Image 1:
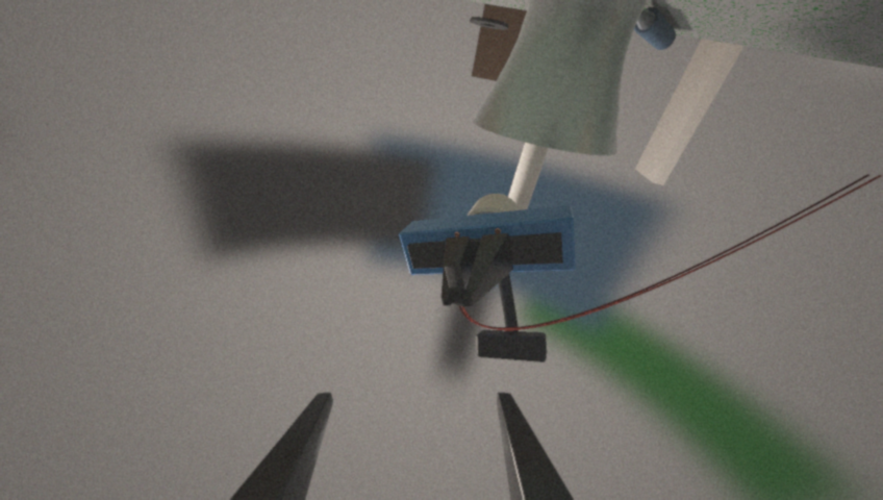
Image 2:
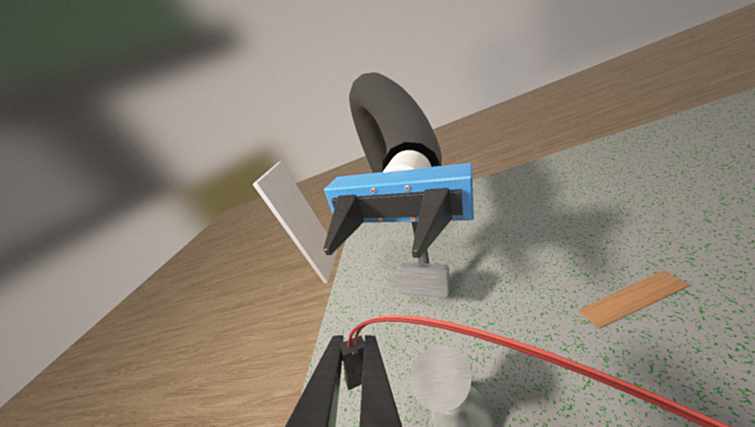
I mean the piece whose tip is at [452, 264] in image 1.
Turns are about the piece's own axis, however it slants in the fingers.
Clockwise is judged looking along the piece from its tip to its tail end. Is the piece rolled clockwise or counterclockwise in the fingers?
Clockwise
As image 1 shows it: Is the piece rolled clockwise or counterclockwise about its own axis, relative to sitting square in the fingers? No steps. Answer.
Clockwise
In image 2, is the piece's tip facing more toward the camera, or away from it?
Away
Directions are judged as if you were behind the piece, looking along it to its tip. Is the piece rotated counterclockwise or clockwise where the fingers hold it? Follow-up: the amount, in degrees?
Counterclockwise, 24°
